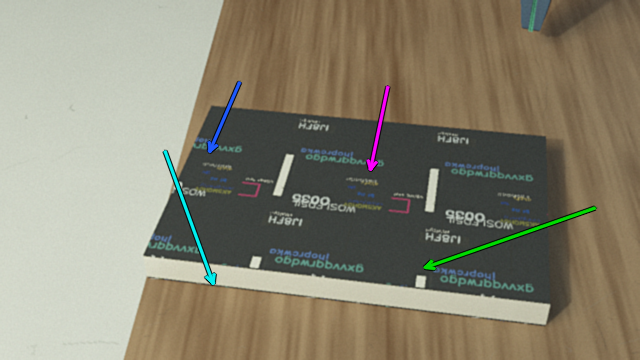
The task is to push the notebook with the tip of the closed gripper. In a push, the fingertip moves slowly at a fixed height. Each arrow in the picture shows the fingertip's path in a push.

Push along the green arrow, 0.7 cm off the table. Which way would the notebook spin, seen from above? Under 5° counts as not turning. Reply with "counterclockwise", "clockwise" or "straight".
clockwise
